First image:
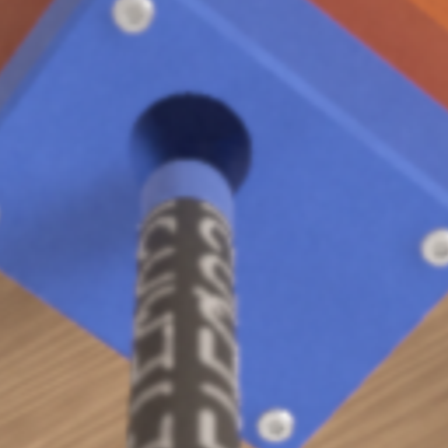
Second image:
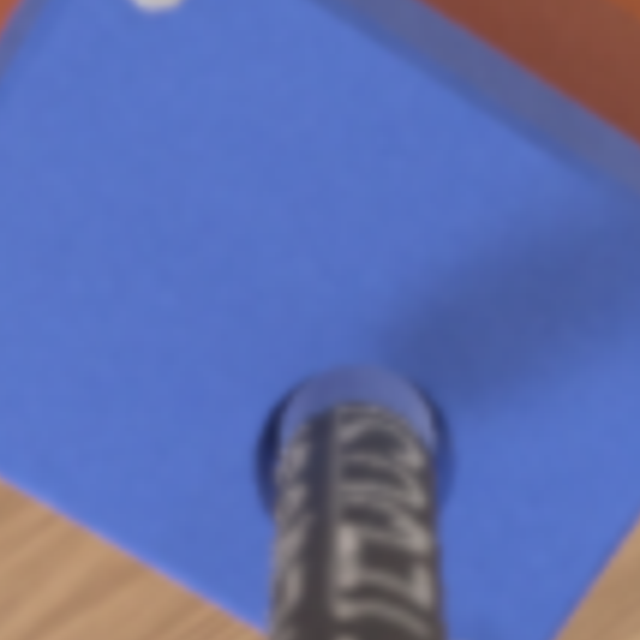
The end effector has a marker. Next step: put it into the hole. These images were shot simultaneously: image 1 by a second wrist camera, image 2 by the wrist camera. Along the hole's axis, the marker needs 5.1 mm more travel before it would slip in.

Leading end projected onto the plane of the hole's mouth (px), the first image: [188, 183]
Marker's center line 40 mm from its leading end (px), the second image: [357, 611]
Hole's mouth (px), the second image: [355, 465]
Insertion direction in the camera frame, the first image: [0.07, -0.54, 0.84]
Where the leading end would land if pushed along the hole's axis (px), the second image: [352, 413]

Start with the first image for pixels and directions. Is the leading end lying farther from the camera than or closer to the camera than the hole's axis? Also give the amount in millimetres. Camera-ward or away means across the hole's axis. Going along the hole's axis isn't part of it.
Farther, 4.0 mm
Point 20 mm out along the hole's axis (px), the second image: [372, 550]
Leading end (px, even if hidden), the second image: [357, 433]
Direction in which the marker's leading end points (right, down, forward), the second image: [0.00, -0.37, 0.93]
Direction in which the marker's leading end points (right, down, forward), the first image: [0.01, -0.56, 0.83]

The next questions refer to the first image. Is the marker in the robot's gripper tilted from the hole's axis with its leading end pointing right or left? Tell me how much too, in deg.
Left, 4°

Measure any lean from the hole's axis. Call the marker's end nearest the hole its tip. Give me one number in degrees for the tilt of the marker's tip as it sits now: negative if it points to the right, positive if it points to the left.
+4°
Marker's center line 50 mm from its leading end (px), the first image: [183, 407]
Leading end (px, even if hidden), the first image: [186, 200]
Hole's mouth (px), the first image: [189, 152]
